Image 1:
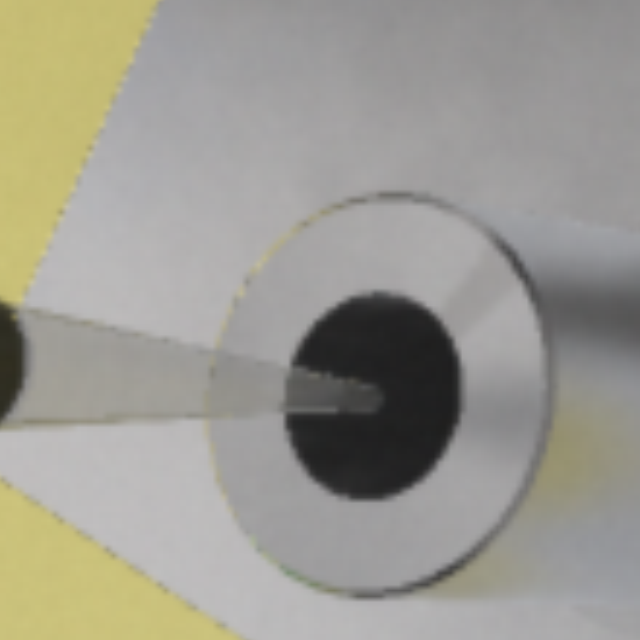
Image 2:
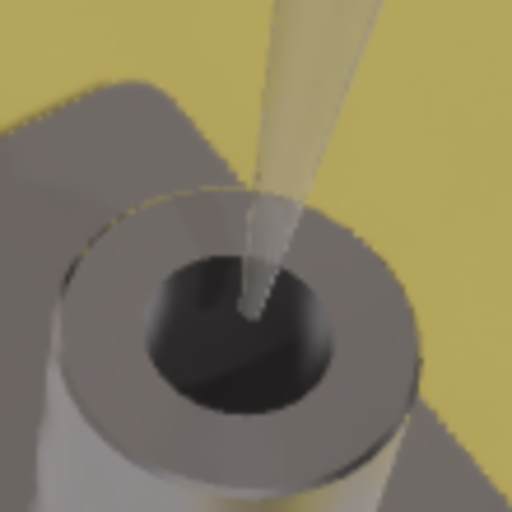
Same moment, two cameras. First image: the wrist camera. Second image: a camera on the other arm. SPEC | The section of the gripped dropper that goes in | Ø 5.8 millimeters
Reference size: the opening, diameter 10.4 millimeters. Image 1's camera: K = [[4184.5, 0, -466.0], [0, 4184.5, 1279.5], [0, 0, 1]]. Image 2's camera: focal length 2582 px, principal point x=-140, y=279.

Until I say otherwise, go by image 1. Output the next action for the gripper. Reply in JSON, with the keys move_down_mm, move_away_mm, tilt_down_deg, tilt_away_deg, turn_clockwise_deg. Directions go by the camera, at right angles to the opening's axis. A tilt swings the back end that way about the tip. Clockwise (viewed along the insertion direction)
{"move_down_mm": -0.1, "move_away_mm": 0.8, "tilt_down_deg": 0, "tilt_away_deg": 0, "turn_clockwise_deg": 0}
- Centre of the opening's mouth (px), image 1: x=372, y=397
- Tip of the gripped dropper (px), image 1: x=371, y=398
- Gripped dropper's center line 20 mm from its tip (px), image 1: x=150, y=379
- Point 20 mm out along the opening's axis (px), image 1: x=152, y=375
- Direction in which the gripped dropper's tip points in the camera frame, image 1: [0.66, -0.11, 0.74]
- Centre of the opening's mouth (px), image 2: x=238, y=333
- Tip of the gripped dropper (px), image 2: x=250, y=310
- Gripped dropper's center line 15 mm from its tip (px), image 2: x=290, y=146
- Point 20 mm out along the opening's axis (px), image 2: x=289, y=110
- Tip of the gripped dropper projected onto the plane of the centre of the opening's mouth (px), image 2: x=246, y=324
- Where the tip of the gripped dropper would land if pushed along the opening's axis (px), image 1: x=385, y=399
